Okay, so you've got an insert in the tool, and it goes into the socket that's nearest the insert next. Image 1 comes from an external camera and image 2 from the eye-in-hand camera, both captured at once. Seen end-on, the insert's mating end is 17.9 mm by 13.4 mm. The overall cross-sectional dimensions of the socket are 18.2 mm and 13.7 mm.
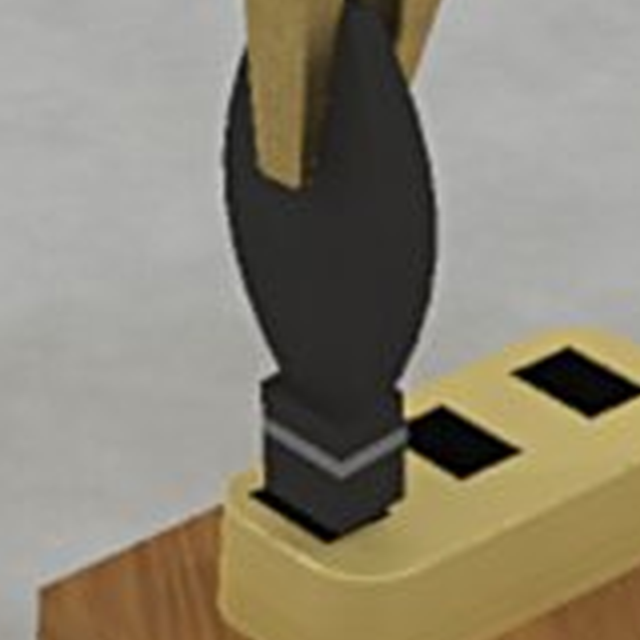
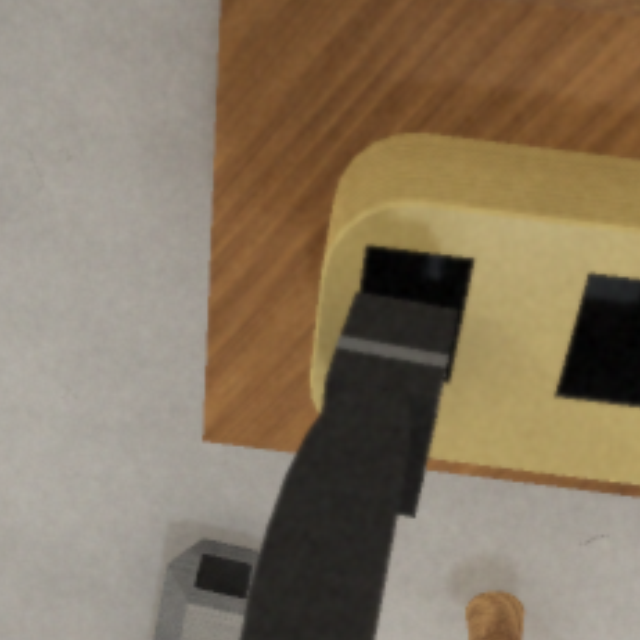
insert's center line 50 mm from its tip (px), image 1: (329, 238)
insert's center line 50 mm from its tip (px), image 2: (328, 603)
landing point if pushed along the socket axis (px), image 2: (398, 341)
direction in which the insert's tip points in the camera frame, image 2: [0.21, -0.68, 0.70]

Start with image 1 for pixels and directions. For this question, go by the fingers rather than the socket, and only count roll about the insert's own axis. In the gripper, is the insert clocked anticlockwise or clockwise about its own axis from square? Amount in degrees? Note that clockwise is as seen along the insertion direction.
clockwise, 5°
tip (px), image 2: (397, 358)
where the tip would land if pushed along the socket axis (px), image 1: (332, 516)
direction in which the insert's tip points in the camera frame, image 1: [0.17, 0.76, 0.63]

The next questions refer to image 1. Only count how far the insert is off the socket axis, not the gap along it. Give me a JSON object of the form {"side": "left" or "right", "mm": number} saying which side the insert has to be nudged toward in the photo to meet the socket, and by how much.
{"side": "left", "mm": 2}

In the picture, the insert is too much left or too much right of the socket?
Too much right
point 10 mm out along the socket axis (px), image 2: (406, 356)
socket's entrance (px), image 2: (409, 316)
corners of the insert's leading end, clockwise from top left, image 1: (267, 488), (326, 454), (401, 500), (341, 536)
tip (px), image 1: (334, 494)
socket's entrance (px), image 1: (319, 504)

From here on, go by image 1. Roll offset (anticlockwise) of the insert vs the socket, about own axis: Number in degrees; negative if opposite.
0

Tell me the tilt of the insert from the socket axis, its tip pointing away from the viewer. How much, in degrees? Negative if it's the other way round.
5

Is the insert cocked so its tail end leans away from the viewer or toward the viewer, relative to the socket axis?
toward

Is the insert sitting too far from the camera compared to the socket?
No

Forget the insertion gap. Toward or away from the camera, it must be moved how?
Away from the camera

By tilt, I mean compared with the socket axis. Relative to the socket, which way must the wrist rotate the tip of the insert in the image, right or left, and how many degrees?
Left, 4 degrees

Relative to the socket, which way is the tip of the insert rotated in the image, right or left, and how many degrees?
Right, 4 degrees

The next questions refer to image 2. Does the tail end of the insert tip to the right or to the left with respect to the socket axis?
left

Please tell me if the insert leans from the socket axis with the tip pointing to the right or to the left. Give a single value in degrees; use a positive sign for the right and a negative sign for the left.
6
